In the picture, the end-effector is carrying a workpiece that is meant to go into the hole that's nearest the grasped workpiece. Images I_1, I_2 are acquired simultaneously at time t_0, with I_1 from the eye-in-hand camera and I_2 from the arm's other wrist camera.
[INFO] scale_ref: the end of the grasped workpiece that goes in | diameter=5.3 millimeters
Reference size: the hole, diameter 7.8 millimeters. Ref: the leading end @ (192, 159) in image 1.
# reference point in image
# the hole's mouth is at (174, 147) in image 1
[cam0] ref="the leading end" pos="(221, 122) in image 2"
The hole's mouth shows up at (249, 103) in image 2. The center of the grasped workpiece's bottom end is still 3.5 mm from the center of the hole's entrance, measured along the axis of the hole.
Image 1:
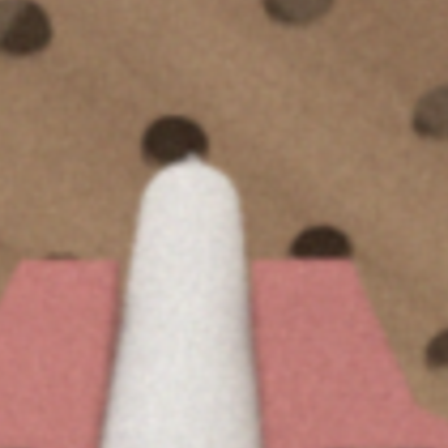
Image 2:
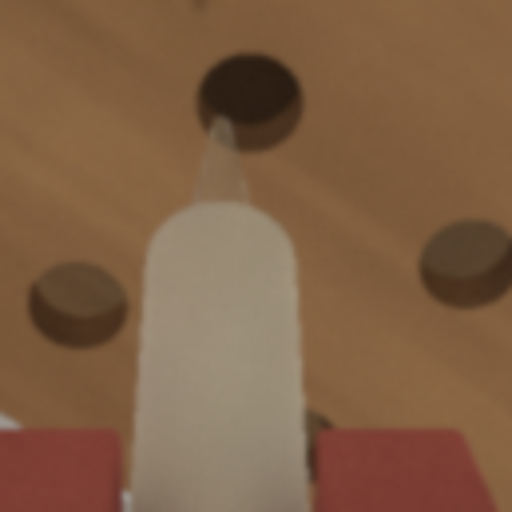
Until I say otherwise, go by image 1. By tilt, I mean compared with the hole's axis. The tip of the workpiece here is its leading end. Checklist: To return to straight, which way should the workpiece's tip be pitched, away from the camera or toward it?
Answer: The tip should be pitched 5° toward the camera.

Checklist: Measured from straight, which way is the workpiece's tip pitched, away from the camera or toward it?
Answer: The tip is pitched 5° away from the camera.
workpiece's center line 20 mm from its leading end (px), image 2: (220, 280)
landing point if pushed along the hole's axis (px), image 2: (221, 102)
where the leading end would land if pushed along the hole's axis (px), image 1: (192, 148)

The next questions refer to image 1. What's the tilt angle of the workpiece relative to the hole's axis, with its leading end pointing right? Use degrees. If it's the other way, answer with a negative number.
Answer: 0

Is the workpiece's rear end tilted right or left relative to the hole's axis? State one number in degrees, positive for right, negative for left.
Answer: 0
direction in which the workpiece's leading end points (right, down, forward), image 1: [0.00, -0.32, 0.95]

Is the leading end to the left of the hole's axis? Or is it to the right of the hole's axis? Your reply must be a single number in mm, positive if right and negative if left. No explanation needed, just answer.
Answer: +2.0
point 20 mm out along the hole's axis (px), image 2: (252, 230)
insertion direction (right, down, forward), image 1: [0.00, -0.40, 0.91]
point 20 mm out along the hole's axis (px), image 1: (170, 218)
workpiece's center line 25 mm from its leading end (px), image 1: (189, 234)

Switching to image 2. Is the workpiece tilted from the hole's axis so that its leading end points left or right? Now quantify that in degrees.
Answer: 0 deg
